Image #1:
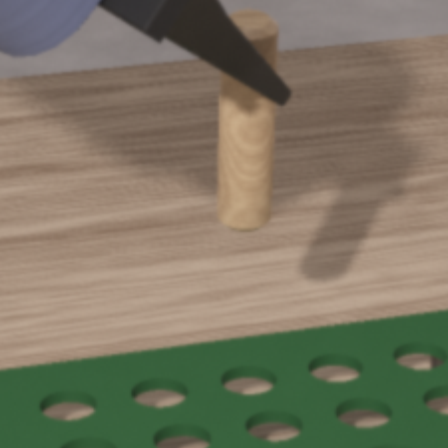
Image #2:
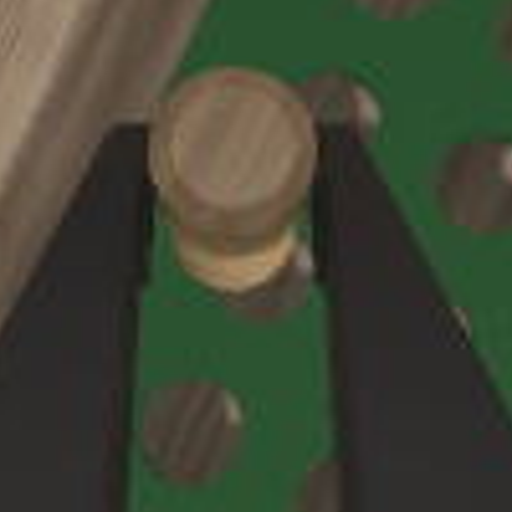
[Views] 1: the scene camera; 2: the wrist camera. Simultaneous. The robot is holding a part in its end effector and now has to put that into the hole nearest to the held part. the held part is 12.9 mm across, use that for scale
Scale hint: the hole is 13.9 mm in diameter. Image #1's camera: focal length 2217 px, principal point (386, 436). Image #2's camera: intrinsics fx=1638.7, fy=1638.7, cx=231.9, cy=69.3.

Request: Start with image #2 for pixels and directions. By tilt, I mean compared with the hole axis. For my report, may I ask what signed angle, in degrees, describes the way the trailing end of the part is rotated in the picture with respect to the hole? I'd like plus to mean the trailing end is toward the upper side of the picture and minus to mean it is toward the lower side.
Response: -2°
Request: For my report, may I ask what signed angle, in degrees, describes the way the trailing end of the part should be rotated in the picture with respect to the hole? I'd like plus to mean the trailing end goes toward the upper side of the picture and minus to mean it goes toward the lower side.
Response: +2°
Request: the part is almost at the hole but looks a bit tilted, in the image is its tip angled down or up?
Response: its tip is angled up.
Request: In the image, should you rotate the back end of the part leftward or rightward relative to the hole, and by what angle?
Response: Leftward, 5°
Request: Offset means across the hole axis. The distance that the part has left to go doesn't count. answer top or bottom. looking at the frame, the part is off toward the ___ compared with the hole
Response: bottom
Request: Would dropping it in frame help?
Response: No
